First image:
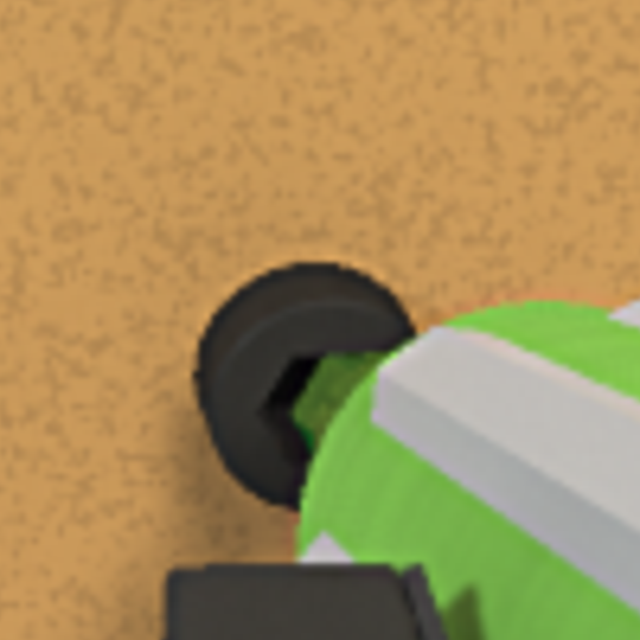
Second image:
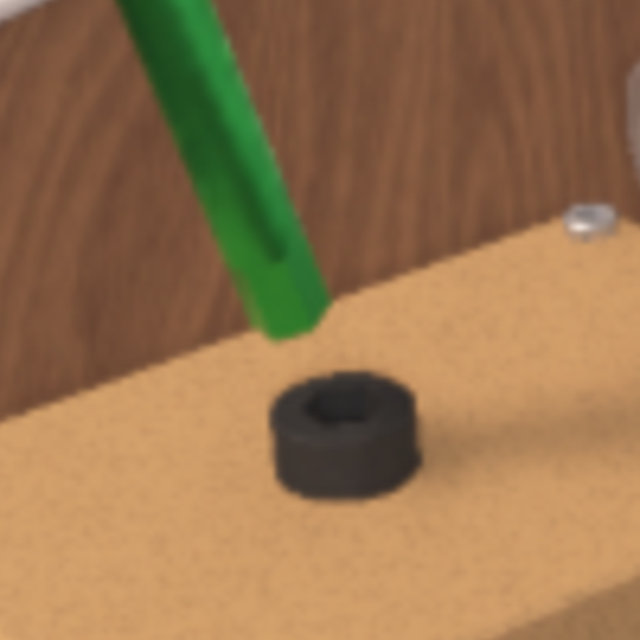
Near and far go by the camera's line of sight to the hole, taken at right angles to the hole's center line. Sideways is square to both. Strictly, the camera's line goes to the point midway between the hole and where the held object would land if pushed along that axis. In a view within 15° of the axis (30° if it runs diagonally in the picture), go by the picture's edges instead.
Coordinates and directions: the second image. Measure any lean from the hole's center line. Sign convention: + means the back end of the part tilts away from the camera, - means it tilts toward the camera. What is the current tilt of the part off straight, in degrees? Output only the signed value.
-9

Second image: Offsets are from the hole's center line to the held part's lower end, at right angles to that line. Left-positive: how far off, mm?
4.0 mm

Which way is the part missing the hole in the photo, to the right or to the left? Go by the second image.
It's missing it to the left.

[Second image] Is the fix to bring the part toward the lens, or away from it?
Away from the lens, 2.4 mm.

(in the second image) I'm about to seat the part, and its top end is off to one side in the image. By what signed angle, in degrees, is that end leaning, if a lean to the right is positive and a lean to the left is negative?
-13°
